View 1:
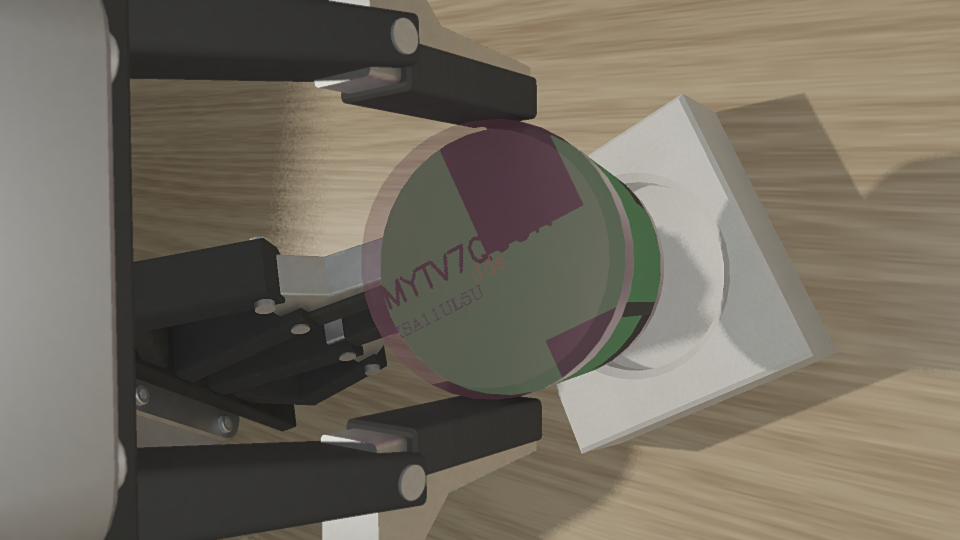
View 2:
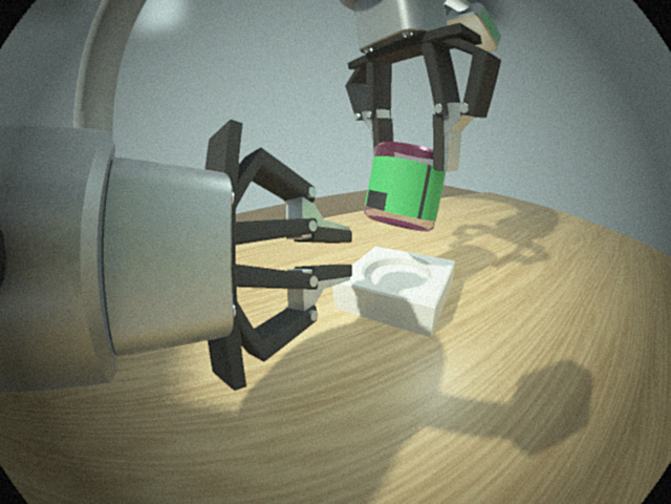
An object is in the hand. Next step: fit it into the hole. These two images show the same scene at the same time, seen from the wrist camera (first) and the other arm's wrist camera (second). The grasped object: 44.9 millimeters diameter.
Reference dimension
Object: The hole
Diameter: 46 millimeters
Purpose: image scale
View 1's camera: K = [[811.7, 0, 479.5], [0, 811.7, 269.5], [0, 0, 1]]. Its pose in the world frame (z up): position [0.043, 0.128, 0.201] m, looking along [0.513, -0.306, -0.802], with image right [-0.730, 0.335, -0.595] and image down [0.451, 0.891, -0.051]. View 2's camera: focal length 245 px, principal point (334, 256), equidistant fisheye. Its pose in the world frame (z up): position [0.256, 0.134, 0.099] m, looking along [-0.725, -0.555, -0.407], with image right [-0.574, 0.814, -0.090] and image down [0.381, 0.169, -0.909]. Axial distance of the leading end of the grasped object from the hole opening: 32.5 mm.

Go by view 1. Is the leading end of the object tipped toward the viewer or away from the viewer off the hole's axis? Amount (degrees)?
16.0° away
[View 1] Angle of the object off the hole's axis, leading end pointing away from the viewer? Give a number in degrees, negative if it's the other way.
+16.0
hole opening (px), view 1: (628, 275)
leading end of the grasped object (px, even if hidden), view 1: (557, 268)
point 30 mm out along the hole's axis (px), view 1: (564, 269)
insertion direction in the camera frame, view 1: [0.60, 0.05, 0.80]
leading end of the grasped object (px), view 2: (398, 222)
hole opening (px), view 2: (398, 269)
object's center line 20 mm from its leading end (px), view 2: (404, 191)
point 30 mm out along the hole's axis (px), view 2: (398, 226)
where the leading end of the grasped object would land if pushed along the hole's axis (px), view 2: (397, 269)
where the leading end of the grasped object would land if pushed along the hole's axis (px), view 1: (626, 275)
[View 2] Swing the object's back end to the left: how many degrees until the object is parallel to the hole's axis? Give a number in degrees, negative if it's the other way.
+12.3
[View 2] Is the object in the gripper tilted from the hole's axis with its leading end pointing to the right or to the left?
left
